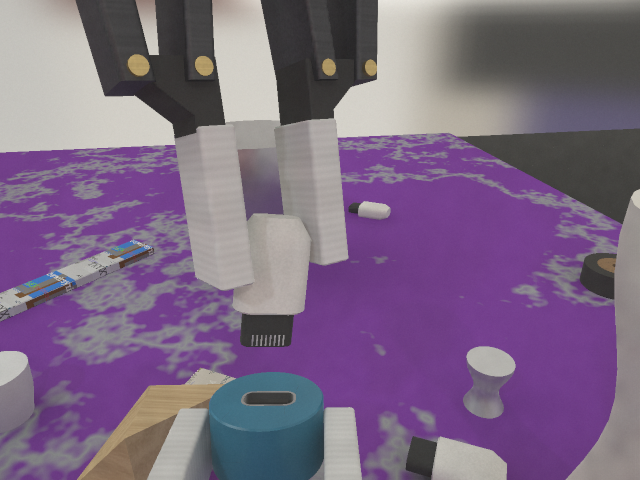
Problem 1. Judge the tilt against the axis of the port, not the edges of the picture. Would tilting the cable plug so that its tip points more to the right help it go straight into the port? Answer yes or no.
yes
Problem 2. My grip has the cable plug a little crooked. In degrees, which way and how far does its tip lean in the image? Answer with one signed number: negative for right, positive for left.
6°
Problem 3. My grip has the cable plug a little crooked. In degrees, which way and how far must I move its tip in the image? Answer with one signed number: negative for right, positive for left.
-6°
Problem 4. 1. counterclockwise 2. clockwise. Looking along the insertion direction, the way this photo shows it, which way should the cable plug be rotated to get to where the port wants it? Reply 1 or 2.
2
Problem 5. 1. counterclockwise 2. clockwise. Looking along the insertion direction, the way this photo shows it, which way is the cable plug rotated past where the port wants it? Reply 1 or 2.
1
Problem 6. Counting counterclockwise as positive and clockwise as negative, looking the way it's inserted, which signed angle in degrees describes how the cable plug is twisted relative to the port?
15°
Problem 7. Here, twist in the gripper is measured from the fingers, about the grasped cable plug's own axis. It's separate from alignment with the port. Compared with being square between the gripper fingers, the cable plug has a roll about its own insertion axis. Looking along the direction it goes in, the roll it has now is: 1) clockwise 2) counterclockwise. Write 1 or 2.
1
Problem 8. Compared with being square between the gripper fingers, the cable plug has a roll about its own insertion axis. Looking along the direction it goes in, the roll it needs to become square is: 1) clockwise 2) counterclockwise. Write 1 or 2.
2
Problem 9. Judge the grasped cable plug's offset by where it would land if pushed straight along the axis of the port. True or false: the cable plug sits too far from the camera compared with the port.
False
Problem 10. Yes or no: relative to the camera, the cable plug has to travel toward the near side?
No
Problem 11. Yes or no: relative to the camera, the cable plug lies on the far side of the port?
No
